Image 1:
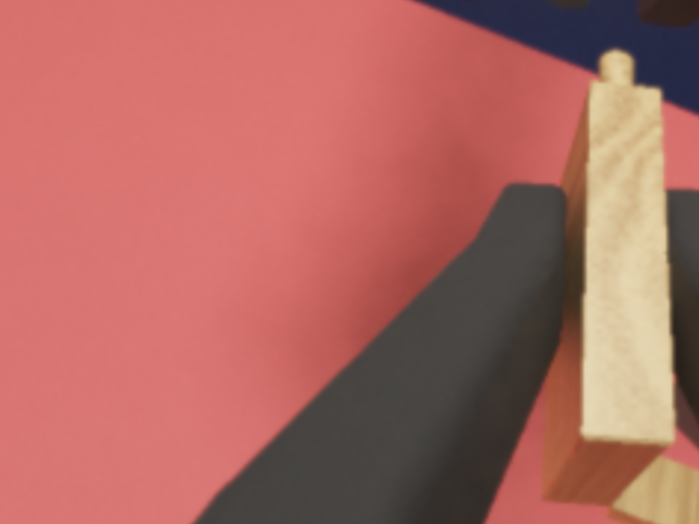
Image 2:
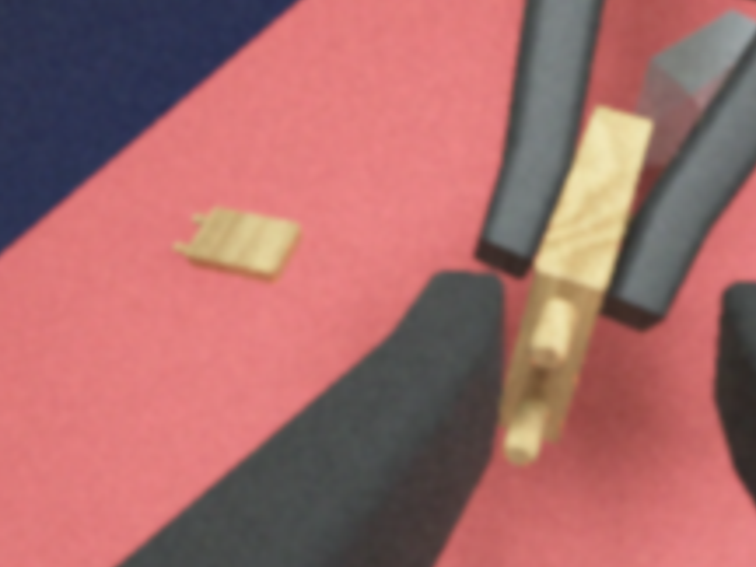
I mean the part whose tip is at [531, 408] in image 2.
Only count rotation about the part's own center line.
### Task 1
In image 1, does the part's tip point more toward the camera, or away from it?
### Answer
Away
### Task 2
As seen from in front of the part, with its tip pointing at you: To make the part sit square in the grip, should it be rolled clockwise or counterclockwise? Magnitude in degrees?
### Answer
Clockwise, 8 degrees
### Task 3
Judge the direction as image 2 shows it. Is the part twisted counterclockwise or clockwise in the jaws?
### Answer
Counterclockwise
